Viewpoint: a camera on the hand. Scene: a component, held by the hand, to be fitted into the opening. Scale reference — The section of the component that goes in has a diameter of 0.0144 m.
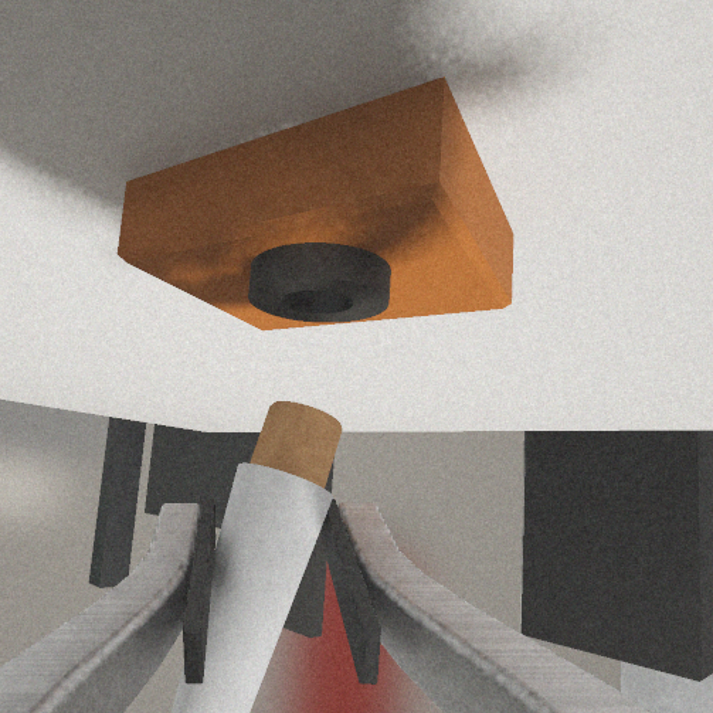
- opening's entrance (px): x=317, y=302

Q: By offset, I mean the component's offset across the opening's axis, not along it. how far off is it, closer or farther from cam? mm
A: closer, 4.7 mm
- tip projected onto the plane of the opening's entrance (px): x=315, y=294

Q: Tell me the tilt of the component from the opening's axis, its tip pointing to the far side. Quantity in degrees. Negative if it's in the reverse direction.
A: 10
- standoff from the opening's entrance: 24.0 mm
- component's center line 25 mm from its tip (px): x=264, y=544
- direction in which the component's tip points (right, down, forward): [0.33, -0.90, 0.27]
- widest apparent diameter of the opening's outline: 72 px
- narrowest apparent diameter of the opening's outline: 23 px
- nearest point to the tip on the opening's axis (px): x=308, y=419
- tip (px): x=306, y=416
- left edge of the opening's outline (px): x=281, y=300

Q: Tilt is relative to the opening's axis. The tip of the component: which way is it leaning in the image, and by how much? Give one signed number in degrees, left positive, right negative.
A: -13°

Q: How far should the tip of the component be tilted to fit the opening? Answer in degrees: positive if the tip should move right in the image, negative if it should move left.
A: -13°
